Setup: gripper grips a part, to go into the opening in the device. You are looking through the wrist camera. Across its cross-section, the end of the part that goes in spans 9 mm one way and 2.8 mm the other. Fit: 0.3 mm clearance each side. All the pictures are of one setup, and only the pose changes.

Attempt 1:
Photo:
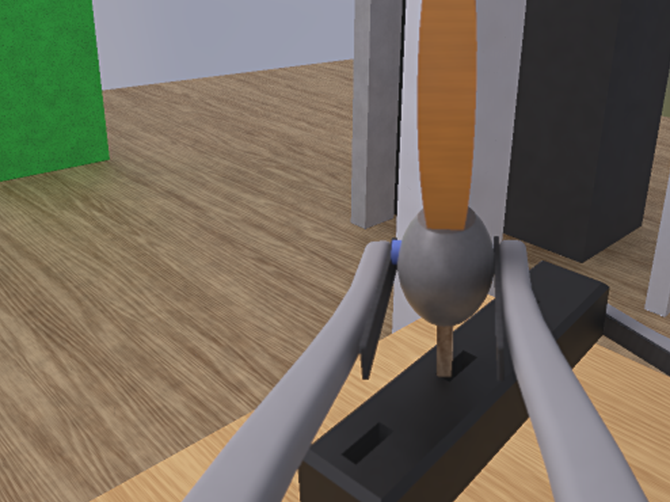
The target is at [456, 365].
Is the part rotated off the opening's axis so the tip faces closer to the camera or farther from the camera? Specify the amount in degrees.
1° closer
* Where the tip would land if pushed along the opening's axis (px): [444, 365]

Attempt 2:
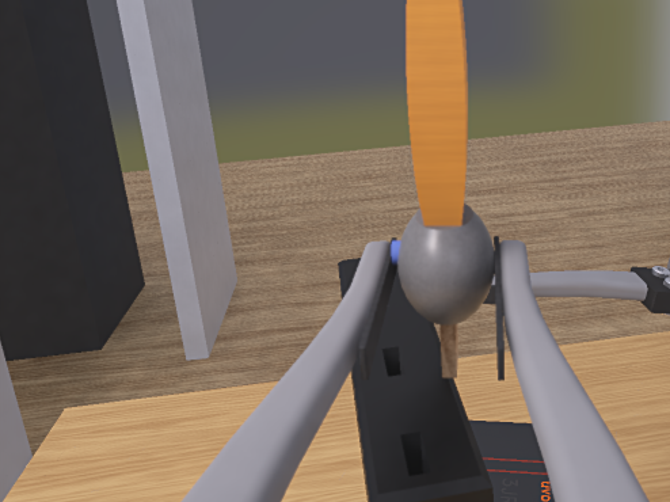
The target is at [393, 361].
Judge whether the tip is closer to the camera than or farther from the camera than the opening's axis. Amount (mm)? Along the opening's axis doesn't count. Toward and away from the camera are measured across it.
3 mm closer
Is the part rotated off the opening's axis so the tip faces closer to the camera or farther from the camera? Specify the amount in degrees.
0°
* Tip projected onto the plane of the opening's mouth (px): [450, 365]

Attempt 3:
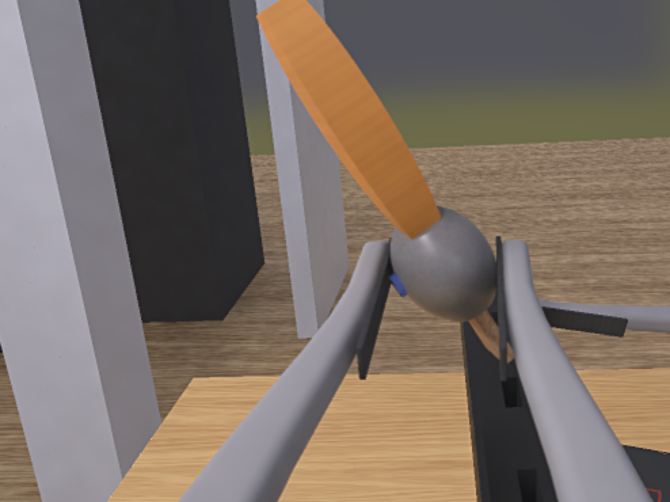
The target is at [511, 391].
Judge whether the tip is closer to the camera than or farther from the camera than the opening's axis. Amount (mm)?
2 mm closer
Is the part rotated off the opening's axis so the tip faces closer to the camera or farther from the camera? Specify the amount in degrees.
4° farther
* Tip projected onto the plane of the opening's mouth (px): [501, 398]

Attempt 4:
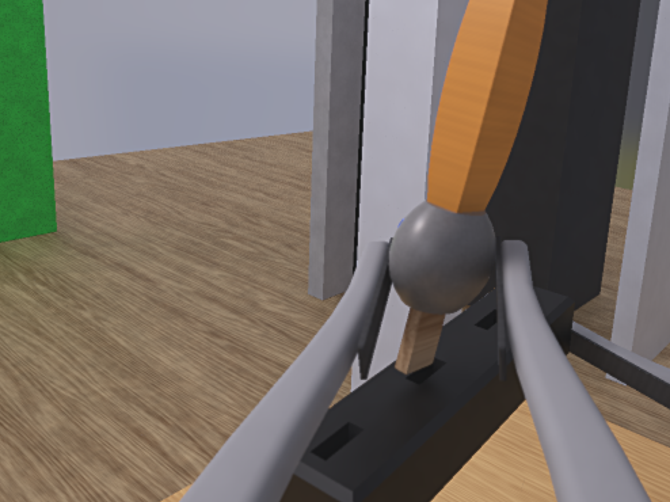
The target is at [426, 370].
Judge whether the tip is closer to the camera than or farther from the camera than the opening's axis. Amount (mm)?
4 mm closer
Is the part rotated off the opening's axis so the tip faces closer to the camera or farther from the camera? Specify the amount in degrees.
8° closer
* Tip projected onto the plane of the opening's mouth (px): [413, 380]

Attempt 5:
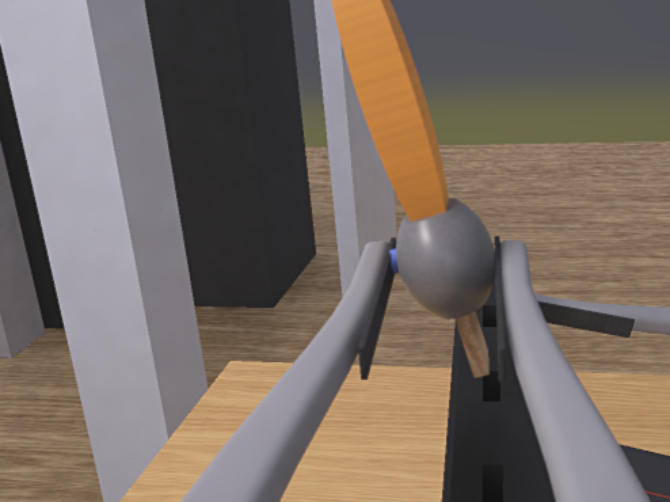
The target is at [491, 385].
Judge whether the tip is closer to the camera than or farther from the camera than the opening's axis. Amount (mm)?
3 mm closer
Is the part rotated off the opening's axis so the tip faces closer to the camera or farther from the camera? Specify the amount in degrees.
8° closer
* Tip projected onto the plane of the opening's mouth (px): [482, 396]

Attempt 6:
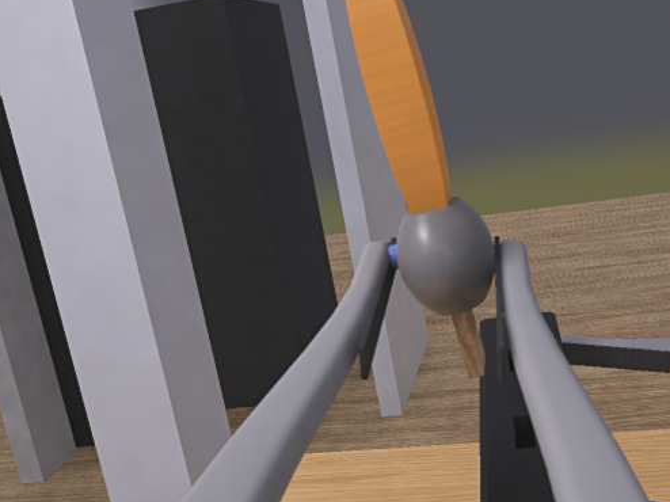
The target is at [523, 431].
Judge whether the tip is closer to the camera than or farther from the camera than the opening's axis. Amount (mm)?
6 mm farther
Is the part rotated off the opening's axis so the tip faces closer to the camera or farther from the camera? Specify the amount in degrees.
7° closer
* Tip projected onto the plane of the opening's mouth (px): [485, 416]

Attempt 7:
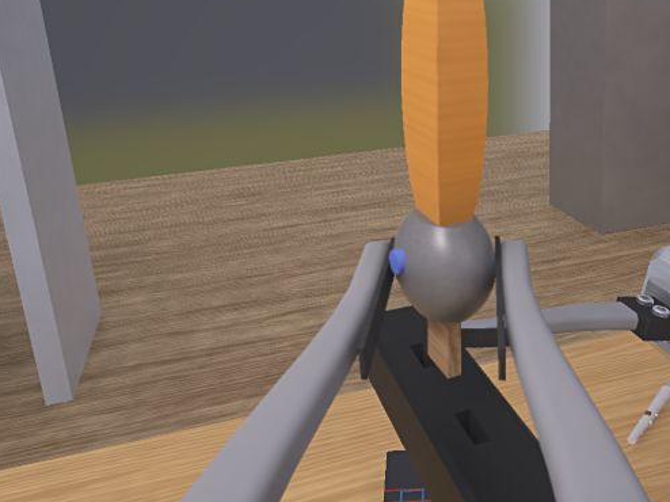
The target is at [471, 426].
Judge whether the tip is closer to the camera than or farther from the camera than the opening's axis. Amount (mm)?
5 mm farther
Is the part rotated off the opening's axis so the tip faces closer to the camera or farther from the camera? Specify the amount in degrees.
0°
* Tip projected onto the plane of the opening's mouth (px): [444, 407]

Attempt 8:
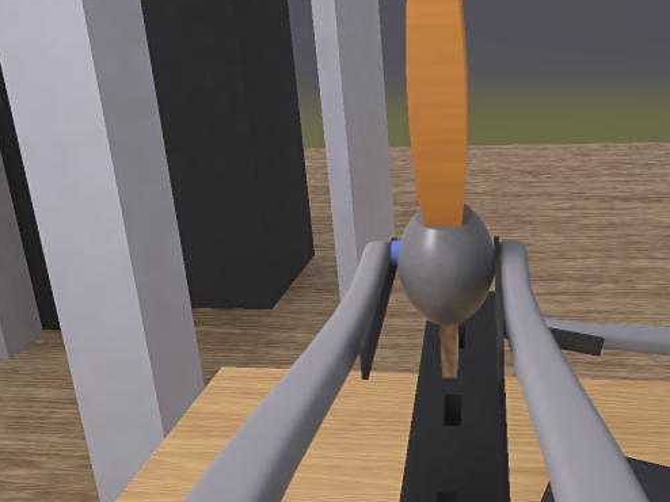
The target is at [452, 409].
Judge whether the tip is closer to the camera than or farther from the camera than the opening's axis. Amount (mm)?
0 mm
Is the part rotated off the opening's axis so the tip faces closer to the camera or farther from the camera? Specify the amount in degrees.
0°
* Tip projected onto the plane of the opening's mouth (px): [452, 409]
